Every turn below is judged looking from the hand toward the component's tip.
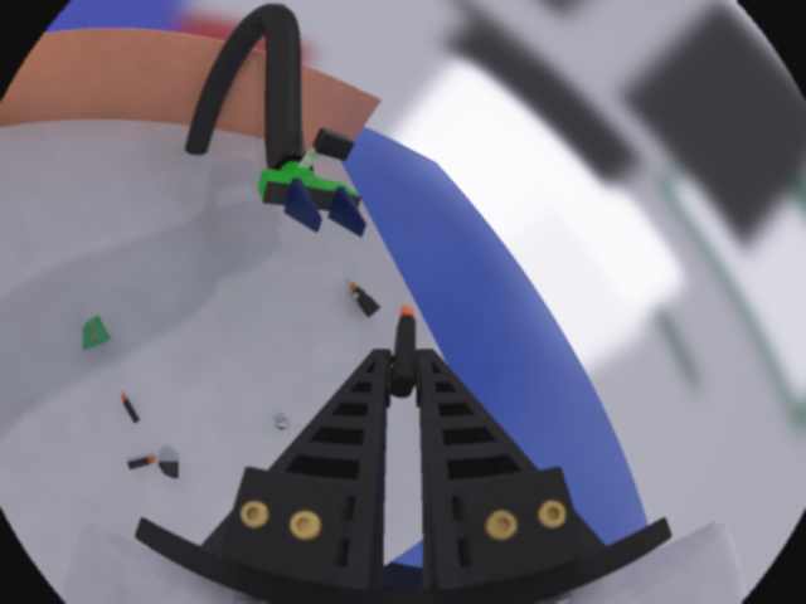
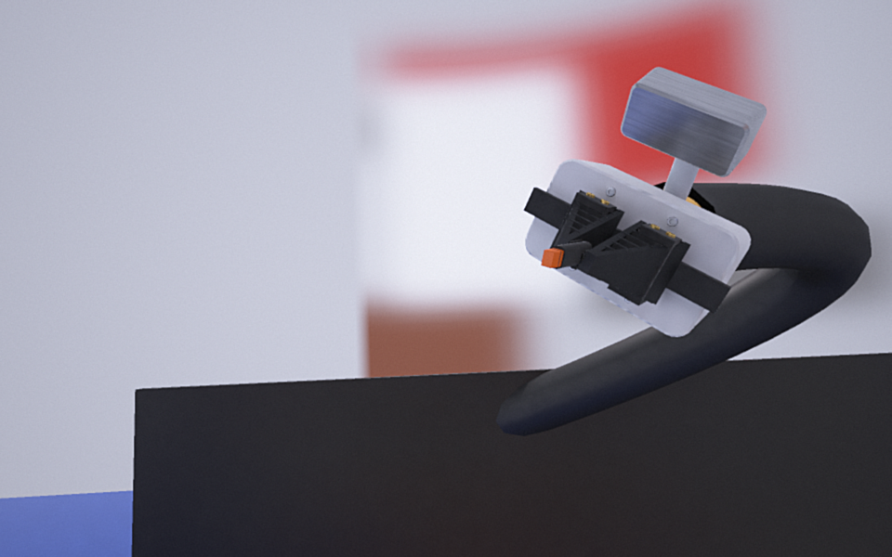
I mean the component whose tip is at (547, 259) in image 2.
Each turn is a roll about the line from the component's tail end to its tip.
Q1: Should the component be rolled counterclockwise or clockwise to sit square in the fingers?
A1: counterclockwise
